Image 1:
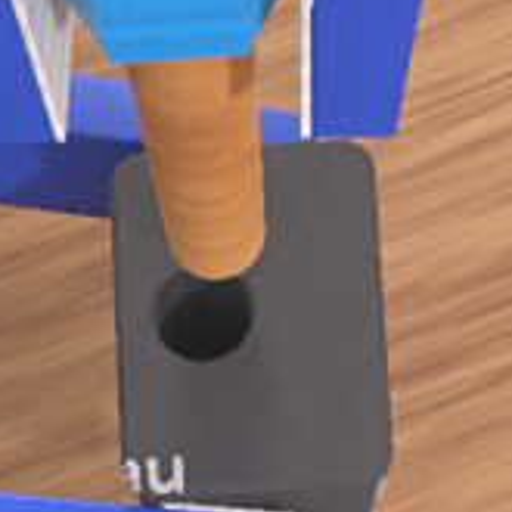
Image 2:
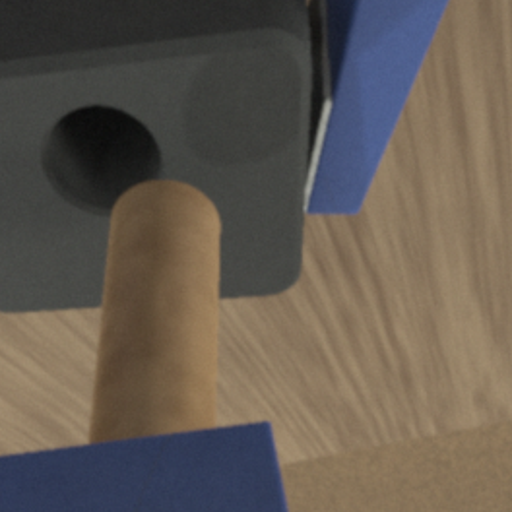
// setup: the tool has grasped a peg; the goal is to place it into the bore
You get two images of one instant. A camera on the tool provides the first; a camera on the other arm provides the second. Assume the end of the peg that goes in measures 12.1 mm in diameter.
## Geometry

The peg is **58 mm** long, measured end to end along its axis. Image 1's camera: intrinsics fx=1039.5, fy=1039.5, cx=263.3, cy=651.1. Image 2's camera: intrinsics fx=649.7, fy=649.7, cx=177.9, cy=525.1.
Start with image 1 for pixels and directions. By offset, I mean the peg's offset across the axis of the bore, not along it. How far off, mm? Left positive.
-4 mm

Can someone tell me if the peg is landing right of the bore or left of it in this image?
It's landing right of it.

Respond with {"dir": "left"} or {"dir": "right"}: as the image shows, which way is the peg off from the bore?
{"dir": "right"}

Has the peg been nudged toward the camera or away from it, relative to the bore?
Away from it

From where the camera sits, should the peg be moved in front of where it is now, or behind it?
in front
